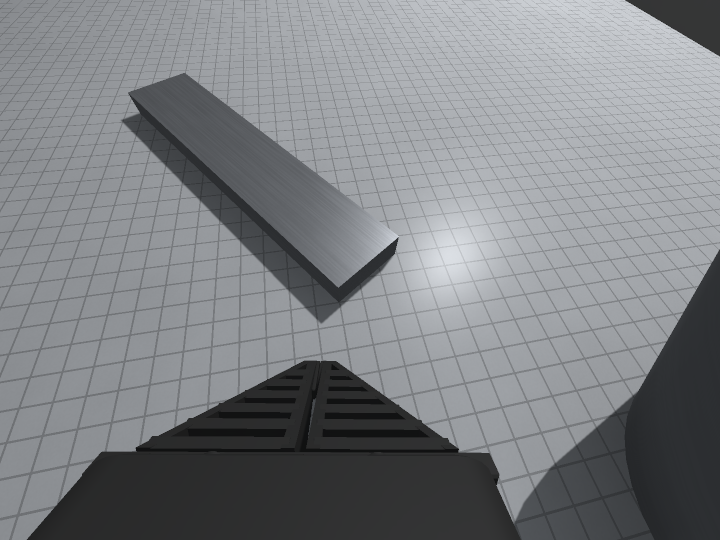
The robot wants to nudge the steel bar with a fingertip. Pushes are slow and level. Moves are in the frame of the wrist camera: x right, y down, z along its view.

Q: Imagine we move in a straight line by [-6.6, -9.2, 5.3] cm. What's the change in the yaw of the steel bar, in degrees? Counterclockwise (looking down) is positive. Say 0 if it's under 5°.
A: 0

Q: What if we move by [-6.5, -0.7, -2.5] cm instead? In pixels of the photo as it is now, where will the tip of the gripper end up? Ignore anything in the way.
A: [90, 369]
